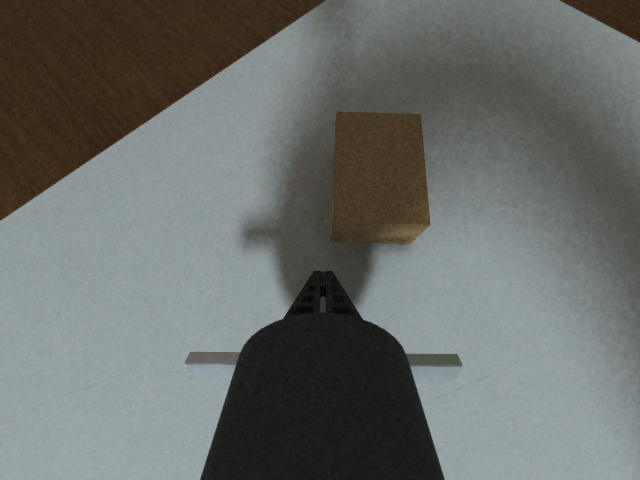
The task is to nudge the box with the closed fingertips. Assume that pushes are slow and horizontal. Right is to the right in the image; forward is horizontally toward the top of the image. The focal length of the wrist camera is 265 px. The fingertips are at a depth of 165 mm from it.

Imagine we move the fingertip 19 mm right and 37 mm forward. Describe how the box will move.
It slides along with almost no turn.

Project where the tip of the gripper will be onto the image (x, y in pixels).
[351, 221]

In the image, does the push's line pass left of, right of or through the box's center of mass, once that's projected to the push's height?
Through it

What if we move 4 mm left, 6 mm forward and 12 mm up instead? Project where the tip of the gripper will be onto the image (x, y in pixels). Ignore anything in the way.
[317, 262]

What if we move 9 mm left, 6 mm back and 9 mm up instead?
[308, 283]

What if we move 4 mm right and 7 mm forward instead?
[328, 265]
